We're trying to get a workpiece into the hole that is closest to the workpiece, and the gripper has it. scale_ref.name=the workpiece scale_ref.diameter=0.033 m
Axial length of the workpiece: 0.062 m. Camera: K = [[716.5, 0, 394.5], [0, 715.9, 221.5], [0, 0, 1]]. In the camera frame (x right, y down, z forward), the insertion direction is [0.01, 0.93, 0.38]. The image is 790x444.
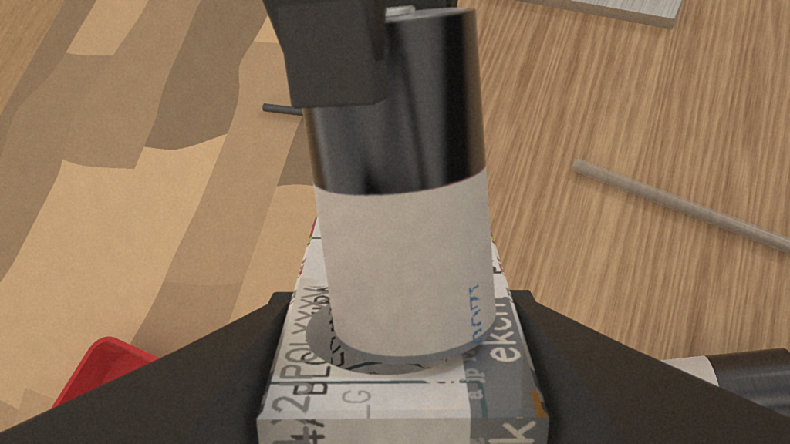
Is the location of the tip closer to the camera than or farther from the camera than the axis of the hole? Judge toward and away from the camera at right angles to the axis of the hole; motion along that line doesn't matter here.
Closer
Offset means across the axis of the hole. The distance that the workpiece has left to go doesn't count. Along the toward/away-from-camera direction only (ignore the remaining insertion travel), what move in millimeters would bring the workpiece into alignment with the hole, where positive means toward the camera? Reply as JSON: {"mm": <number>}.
{"mm": -1.8}
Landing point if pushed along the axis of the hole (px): [415, 332]
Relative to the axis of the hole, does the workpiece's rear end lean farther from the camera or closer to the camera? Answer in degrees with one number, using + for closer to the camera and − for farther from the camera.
-3.7
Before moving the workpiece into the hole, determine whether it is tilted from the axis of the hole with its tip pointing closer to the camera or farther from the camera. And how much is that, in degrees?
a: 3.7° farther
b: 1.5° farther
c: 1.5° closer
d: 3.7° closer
d
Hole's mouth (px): [387, 328]
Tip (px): [415, 324]
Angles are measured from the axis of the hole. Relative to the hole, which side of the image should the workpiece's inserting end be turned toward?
Left
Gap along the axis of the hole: 1.8 mm
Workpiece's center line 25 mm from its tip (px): [403, 208]
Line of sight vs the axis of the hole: 59.4°
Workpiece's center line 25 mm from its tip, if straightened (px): [415, 210]
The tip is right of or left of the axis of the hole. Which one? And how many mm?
5.8 mm right
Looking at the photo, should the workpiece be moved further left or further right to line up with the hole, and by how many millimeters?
Further left, 5.8 mm
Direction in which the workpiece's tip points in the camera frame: [0.10, 0.94, 0.31]
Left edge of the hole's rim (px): [305, 328]
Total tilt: 6.5°
